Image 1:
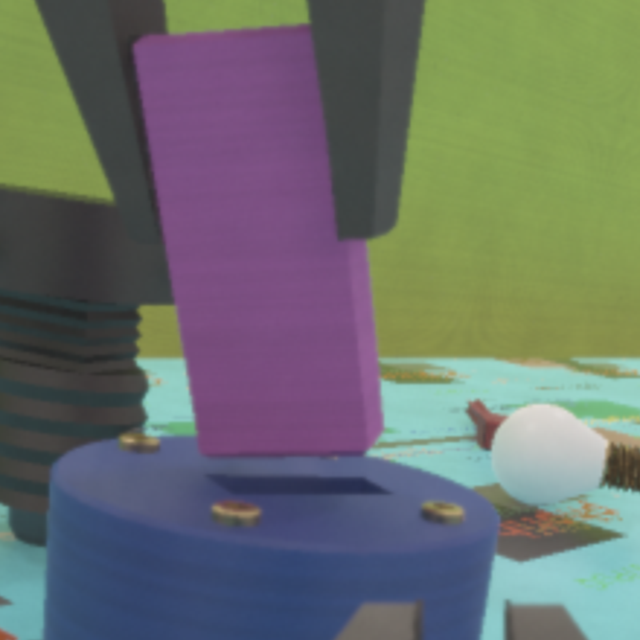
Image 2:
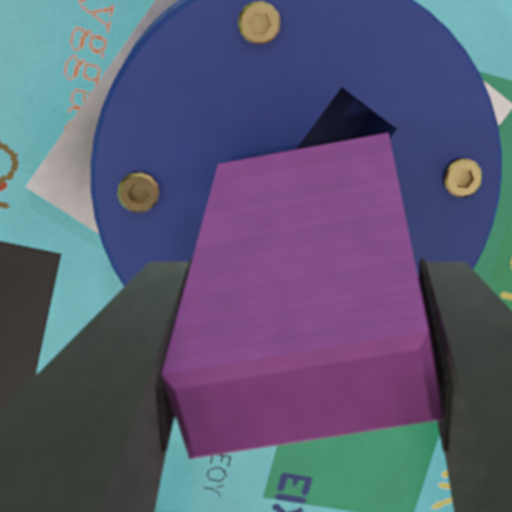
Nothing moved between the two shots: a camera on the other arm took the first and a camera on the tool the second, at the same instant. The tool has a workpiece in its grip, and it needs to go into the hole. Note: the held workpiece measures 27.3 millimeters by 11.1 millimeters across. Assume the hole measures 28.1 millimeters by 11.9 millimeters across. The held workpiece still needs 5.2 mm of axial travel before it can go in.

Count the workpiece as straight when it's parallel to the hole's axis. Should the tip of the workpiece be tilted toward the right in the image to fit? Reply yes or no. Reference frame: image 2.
no

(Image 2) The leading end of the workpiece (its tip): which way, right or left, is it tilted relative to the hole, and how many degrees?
Right, 8.9°

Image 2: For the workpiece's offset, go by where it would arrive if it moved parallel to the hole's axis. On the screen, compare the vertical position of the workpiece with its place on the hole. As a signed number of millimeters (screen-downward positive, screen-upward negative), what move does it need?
+1 mm

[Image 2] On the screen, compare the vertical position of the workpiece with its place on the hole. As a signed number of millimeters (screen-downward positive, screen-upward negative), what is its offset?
-1 mm

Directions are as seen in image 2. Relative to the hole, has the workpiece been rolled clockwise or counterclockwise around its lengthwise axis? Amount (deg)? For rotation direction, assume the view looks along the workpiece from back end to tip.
41.1° clockwise

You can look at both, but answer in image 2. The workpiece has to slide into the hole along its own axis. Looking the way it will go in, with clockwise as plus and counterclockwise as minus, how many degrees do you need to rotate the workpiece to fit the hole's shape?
-41.1°

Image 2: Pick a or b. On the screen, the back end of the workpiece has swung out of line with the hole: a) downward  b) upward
a

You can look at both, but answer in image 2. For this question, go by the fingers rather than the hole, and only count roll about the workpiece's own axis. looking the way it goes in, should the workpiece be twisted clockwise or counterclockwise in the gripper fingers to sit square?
clockwise

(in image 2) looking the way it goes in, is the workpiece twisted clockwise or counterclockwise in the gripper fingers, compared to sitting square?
counterclockwise
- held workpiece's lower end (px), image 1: [294, 449]
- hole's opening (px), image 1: [301, 485]
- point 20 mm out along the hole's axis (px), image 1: [315, 359]
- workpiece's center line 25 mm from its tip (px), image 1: [273, 289]
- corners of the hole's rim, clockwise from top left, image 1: [203, 474], [362, 477], [396, 495], [231, 494]
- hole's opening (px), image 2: [319, 176]
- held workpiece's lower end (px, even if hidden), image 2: [309, 177]
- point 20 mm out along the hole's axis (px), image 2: [340, 203]
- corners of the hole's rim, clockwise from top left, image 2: [341, 86], [397, 128], [297, 262], [241, 224]
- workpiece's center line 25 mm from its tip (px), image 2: [307, 247]
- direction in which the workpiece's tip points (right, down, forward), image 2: [0.00, -0.44, 0.90]
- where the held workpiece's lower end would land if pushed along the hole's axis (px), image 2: [304, 171]
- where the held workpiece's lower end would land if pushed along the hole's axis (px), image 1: [291, 481]
